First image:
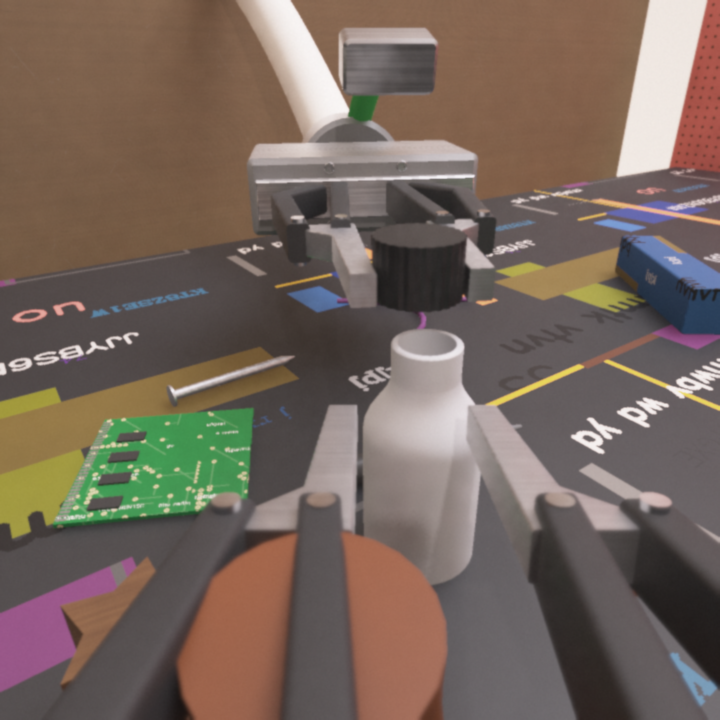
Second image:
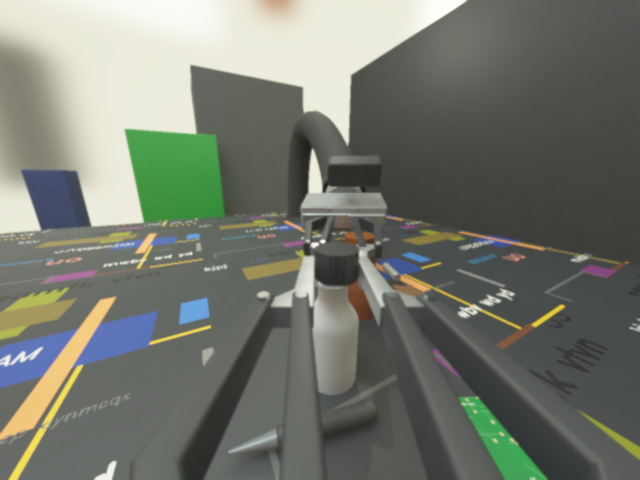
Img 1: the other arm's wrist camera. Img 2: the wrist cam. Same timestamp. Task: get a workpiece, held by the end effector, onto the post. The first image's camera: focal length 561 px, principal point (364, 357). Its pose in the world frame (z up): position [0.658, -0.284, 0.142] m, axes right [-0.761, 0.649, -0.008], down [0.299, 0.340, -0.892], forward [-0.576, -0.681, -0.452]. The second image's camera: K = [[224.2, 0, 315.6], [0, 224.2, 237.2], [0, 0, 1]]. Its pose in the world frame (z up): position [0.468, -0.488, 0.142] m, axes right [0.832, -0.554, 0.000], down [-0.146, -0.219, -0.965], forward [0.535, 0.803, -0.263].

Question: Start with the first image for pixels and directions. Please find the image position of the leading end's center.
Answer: (416, 295)
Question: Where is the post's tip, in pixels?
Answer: (427, 342)
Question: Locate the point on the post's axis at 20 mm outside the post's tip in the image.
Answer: (430, 274)
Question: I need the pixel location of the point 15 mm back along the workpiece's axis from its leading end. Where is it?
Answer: (418, 244)
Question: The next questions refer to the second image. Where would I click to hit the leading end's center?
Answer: (336, 276)
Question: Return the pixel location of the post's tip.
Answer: (332, 282)
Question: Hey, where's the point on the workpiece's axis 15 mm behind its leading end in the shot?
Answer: (336, 252)
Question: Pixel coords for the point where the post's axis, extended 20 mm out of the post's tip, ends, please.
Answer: (333, 253)
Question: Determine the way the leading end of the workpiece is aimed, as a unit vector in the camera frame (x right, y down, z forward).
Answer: [0.00, 0.96, 0.26]
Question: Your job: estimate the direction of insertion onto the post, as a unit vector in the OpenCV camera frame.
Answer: [0.00, 0.96, 0.26]
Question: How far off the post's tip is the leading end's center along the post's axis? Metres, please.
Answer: 0.010 m
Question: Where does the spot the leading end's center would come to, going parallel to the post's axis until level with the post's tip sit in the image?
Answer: (335, 290)
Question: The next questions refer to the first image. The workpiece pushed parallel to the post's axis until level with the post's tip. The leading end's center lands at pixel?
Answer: (415, 326)
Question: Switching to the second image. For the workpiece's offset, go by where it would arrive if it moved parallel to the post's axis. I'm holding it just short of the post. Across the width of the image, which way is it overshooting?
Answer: To the right.
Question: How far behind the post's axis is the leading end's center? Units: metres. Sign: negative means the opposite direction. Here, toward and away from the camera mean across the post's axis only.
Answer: -0.012
